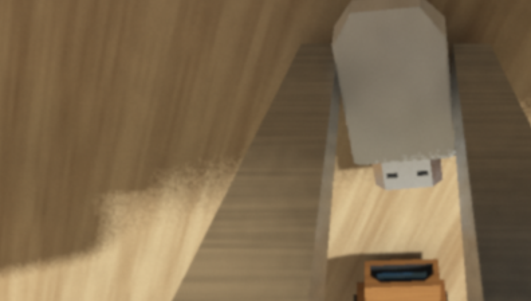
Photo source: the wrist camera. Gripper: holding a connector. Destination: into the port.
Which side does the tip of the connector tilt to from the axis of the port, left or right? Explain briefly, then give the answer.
Tip at [409, 181]
30 mm back along its center line: [393, 66]
If it were straight, that would be at [410, 64]
The difference has a component of 17.1 px left
At about 5.37 px/mm, that's 17.1 / 5.37 = 3.2 mm
Its back end leans asin(3.2 / 30) = 6° that way, so its tip points right
So: right
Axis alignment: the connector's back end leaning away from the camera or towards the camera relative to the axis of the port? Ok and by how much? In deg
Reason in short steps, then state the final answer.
If it were straight, the connector would be seen about 45° from end-on
It's seen about 45° from end-on
Its back end leans 45 - 45 = 0°
So: 0 degrees
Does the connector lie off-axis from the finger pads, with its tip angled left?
no
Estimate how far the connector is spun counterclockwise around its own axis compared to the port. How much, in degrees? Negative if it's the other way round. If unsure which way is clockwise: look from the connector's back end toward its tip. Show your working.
Across its tip, its midline runs from [375, 184] to [442, 178]
Matched to the port, that would run from [375, 185] to [442, 177]
So it's rolled about 2° clockwise
So: -2
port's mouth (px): [402, 273]
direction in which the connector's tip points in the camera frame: [0.11, 0.81, 0.58]
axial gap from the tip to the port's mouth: 28.9 mm
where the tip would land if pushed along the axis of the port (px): [408, 272]
